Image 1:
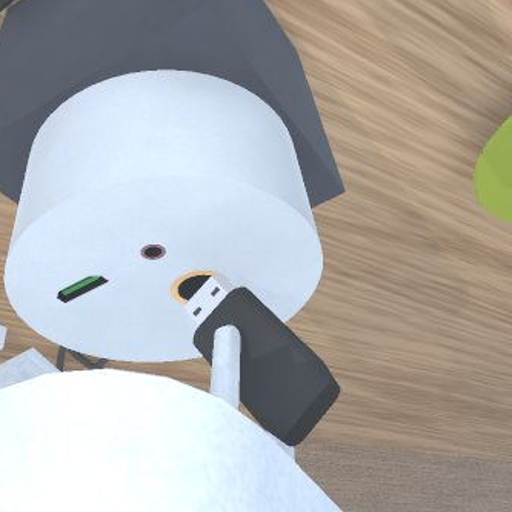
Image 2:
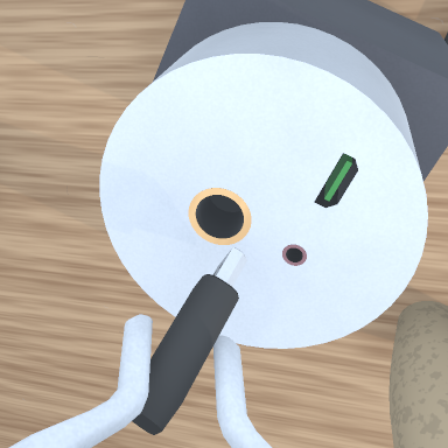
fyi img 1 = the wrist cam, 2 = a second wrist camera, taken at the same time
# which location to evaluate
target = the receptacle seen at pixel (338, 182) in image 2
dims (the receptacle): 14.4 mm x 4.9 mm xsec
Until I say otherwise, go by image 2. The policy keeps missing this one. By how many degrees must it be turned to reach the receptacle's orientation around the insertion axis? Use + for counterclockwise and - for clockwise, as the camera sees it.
3°
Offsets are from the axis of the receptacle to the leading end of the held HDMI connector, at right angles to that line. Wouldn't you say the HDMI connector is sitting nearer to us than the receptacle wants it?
No
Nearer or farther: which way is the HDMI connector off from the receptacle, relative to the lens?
Farther
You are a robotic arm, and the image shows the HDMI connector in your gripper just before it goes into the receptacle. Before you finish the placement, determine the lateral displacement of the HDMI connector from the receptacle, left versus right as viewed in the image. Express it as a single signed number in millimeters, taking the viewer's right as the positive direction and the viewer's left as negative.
-19.8 mm
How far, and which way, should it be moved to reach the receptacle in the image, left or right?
19.8 mm right
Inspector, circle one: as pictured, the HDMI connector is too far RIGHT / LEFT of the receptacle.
Left
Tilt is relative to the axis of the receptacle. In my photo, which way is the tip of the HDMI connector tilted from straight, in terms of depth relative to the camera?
Toward the camera
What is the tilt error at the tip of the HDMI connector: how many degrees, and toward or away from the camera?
29° toward the camera
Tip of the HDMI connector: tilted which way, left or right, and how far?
14° to the right
